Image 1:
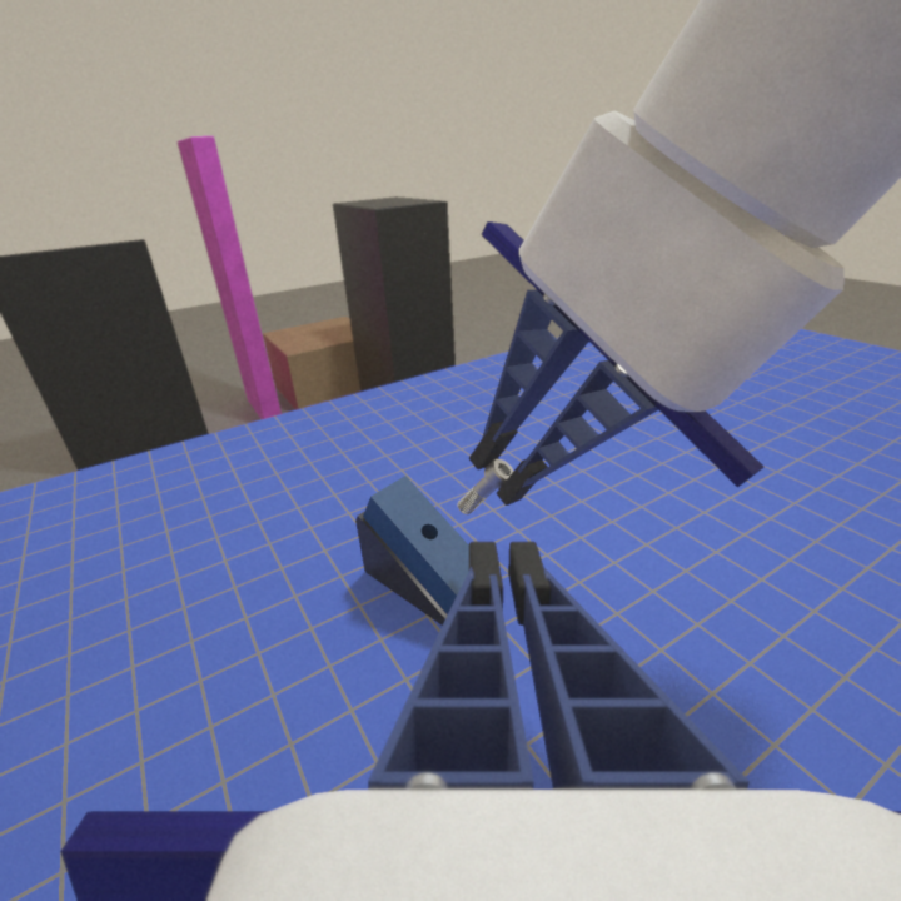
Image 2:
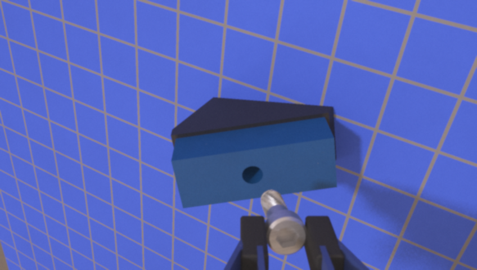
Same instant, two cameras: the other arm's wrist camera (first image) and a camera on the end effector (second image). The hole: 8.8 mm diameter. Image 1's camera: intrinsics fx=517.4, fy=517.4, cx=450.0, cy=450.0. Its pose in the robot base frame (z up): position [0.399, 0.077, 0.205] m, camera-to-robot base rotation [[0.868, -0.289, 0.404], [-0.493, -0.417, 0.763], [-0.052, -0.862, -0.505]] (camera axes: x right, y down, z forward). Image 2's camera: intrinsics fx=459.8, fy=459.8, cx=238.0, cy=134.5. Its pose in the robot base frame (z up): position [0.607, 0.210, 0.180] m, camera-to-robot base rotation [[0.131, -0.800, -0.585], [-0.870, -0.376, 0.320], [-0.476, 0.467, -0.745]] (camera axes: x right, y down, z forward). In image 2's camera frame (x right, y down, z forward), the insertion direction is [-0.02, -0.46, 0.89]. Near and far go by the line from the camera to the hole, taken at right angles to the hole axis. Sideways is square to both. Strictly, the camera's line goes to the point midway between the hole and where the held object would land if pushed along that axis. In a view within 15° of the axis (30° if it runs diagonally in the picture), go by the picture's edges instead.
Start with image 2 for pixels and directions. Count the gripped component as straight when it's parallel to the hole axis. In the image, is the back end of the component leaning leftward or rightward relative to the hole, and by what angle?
Rightward, 5°
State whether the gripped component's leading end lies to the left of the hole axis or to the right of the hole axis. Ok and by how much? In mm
6.0 mm right
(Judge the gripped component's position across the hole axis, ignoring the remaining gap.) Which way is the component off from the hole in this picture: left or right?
right
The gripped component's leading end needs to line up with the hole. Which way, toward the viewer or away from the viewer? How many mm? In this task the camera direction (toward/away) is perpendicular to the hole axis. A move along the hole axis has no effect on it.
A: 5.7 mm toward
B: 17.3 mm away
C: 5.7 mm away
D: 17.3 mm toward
C
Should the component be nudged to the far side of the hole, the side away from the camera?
Yes
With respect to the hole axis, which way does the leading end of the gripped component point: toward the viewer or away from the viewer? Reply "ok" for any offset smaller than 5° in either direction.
Away
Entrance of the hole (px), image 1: (429, 531)
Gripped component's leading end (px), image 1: (464, 507)
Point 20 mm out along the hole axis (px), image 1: (442, 511)
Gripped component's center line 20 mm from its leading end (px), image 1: (489, 483)
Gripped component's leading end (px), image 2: (271, 199)
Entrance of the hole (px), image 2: (252, 175)
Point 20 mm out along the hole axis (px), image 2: (255, 203)
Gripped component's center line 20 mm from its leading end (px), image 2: (281, 222)
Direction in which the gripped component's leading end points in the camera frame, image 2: [-0.09, -0.22, 0.97]
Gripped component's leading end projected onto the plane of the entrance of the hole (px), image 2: (265, 161)
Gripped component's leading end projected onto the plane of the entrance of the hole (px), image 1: (445, 535)
